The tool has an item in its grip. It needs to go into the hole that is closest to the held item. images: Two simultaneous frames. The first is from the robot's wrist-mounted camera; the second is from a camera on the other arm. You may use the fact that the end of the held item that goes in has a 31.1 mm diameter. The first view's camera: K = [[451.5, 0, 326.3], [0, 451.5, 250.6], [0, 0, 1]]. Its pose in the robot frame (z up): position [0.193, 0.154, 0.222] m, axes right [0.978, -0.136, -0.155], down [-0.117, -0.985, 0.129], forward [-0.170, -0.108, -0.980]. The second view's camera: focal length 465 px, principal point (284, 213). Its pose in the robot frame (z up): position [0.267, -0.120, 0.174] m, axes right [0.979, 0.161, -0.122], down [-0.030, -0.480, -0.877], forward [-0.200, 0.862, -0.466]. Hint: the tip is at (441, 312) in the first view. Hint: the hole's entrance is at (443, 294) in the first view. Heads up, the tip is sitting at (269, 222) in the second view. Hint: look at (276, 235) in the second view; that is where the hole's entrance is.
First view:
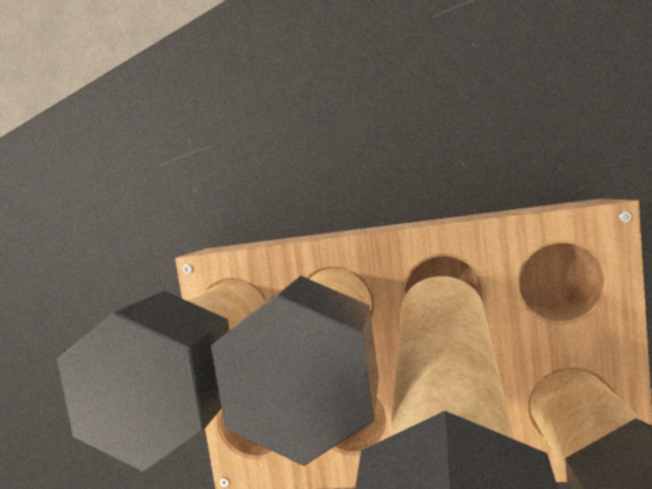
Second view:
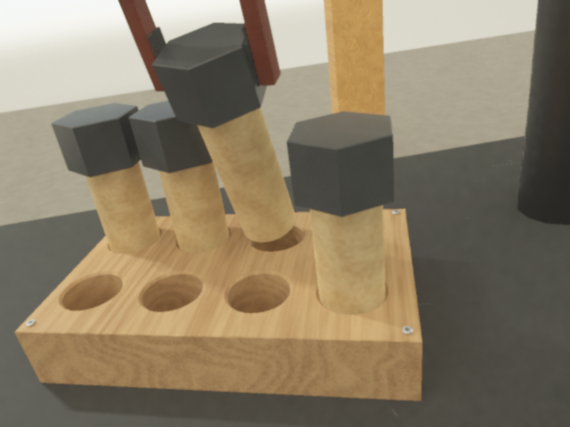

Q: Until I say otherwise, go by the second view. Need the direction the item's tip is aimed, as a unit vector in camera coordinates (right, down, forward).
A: [0.24, 0.72, 0.66]
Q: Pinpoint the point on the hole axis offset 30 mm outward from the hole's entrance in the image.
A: (269, 190)
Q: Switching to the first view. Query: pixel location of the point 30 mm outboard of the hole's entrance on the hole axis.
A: (451, 313)
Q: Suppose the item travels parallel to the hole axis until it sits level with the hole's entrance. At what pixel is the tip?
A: (438, 304)
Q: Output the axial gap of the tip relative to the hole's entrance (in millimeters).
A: 11.7
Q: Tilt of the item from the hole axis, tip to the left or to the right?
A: right
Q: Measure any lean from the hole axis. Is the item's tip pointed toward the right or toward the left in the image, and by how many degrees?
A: Toward the right, 2.6°
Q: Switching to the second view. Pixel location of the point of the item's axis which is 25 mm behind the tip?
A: (256, 189)
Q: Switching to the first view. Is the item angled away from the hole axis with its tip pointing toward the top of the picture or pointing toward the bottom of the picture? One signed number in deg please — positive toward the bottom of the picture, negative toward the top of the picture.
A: -15.6
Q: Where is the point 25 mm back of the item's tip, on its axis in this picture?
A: (444, 350)
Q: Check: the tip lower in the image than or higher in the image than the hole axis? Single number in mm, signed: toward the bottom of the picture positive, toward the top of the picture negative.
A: +4.4
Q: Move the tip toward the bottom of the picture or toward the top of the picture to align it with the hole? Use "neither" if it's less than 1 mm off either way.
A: up
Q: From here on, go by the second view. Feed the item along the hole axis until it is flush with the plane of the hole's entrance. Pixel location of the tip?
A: (271, 239)
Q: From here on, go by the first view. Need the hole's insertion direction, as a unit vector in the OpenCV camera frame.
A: [0.15, -0.13, 0.98]
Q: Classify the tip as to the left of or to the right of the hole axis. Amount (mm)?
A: 1.7 mm left
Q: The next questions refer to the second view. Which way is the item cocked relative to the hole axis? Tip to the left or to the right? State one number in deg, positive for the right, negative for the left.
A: +8.4
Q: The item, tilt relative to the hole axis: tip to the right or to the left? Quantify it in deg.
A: 8.4° right
